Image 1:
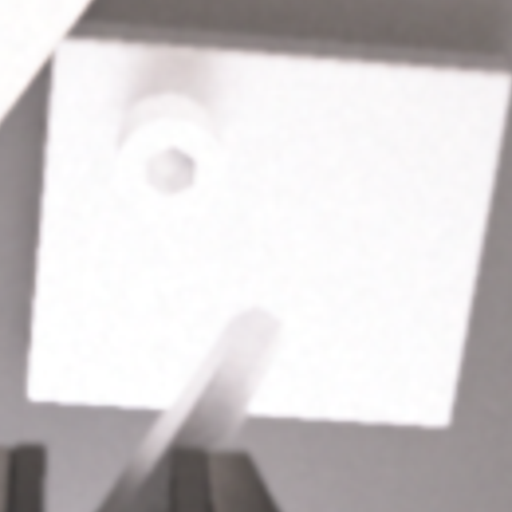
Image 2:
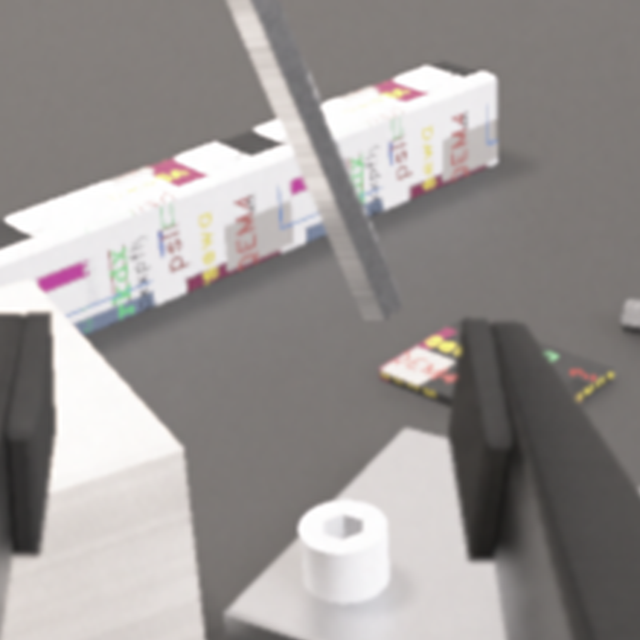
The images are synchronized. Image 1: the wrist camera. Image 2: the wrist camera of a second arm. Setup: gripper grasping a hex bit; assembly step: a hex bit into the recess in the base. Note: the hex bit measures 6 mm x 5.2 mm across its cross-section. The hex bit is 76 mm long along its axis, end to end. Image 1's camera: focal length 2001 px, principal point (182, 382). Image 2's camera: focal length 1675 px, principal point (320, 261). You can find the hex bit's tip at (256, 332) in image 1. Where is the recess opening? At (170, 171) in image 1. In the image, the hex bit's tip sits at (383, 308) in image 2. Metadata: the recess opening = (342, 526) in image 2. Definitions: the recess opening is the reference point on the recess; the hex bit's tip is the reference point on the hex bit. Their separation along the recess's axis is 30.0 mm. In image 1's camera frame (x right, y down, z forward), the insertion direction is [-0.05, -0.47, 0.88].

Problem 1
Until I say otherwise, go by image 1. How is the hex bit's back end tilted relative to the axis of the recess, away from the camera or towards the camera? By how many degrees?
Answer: 14 deg towards
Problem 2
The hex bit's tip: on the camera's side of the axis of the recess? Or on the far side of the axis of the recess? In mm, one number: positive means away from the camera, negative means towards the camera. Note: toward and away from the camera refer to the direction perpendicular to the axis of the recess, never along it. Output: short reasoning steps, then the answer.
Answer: Image 1: tip at (256, 332), recess at (170, 171)
Image 2: tip at (383, 308), recess at (342, 526)
Let g be the gap along the axis, d the offset away from image 1's camera, and s the offset to the right in image 1
s ≈ 6.1 mm
In image 1 it looks 16.1 mm out along the axis: 0.38 g + 0.93 d - 0.03 s = 16.1
In image 2 it looks 27.0 mm out along the axis: 0.82 g - 0.17 d + 0.54 s = 27.0
Solving: g = 30.0 mm, d = 5.3 mm
So: 5.3
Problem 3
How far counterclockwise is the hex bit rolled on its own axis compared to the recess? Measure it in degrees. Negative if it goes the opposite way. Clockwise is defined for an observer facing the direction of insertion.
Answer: 3
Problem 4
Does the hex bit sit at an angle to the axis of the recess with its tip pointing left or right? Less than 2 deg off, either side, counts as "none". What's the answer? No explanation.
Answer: Right
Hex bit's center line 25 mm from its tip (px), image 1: (211, 406)
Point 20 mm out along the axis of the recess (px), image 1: (180, 248)
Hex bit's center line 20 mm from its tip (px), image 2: (329, 182)
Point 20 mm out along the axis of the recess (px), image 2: (334, 396)
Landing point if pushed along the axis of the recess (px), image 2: (392, 505)
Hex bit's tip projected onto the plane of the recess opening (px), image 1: (233, 207)
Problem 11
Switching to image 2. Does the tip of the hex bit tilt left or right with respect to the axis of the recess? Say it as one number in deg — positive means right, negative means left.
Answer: 17
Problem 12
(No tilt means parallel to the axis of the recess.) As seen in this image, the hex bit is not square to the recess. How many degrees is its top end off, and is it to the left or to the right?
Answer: 17 degrees, to the left
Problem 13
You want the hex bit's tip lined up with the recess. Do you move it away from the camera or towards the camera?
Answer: Towards
